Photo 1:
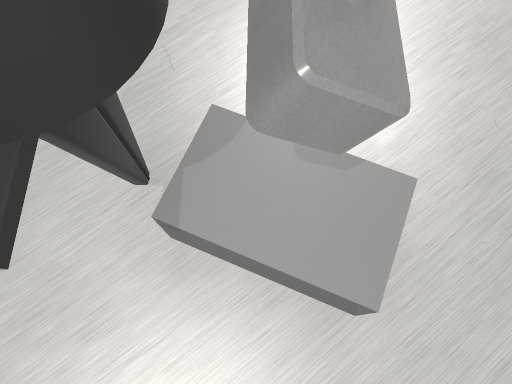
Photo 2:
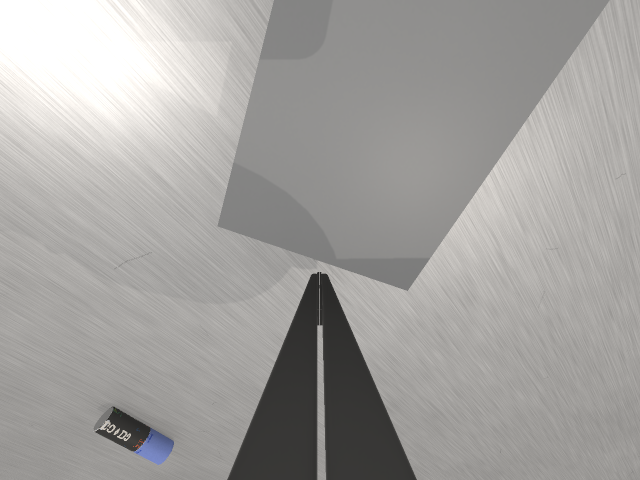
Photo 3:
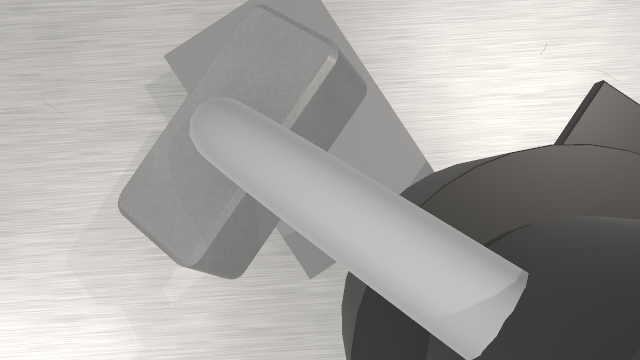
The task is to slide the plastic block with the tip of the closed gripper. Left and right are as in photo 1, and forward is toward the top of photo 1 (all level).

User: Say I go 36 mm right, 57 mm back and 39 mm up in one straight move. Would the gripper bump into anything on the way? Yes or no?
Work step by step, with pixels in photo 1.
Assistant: Path of the gripper's tip: (142, 179) to (195, 283)
Height above the table: 11 mm to 50 mm
After 26 mm, a finger hits the plastic block at (155, 209).
Answer: Yes
